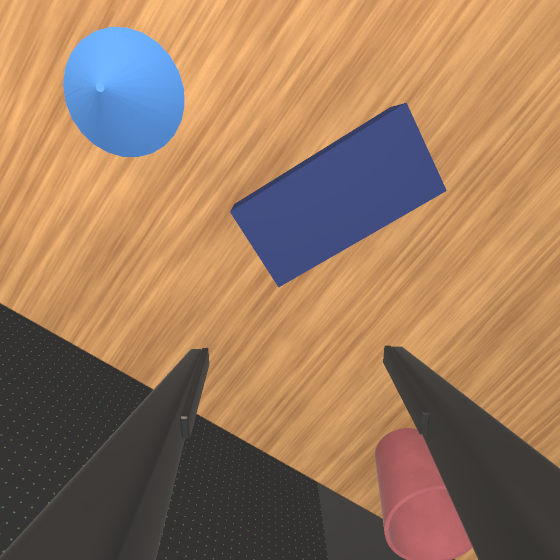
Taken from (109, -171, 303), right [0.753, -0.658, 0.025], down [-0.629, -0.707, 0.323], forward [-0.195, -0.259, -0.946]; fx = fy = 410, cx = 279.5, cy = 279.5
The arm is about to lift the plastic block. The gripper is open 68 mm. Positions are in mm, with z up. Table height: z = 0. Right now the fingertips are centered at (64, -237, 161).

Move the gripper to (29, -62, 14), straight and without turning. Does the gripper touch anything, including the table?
Yes.

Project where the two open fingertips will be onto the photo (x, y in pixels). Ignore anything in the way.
(6, 90) and (115, 90)

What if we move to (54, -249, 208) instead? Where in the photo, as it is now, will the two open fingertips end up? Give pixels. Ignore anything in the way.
(189, 482) and (419, 477)

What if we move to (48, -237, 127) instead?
(194, 340) and (337, 338)

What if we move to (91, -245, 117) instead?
(273, 288) and (413, 286)

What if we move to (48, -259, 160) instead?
(218, 412) and (382, 409)

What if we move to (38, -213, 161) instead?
(116, 354) and (293, 351)

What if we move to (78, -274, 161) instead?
(298, 395) and (464, 393)

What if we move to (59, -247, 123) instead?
(225, 336) and (365, 335)

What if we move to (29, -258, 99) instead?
(206, 362) and (327, 360)
